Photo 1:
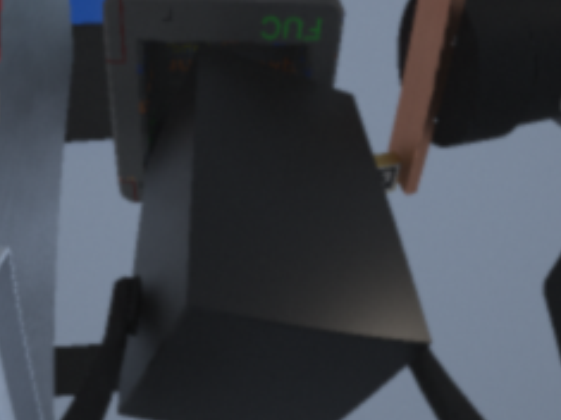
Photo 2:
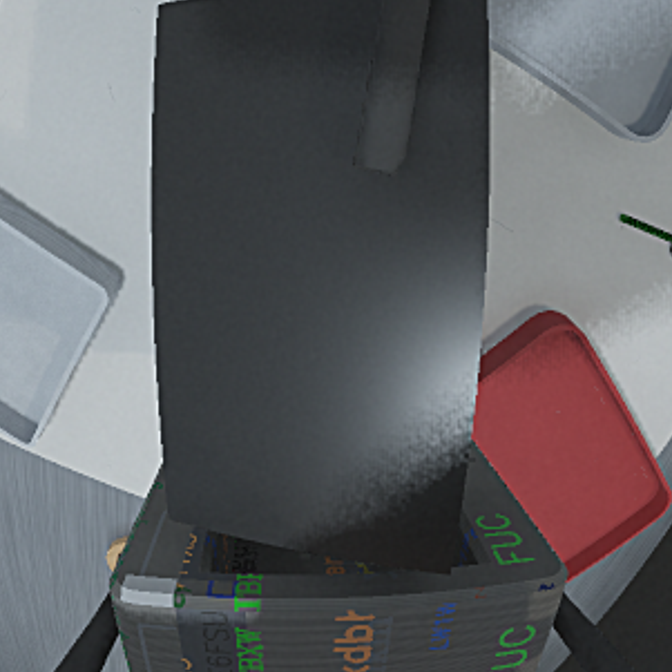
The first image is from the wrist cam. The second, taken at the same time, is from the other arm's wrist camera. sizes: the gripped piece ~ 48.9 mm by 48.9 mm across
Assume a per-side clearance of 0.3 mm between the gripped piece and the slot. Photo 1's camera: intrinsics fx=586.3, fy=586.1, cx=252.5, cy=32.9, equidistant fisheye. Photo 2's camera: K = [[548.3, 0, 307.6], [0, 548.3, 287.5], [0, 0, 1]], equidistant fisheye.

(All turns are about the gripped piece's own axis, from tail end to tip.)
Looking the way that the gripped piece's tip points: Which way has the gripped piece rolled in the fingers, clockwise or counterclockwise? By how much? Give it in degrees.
20 degrees clockwise
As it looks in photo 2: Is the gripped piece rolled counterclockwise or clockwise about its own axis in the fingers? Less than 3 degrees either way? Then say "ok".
Clockwise
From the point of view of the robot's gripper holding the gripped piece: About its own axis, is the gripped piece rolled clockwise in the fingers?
Yes
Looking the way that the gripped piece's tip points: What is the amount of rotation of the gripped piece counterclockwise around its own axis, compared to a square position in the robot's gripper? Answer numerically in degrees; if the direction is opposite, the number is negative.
-20
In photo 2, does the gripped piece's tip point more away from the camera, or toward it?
Away
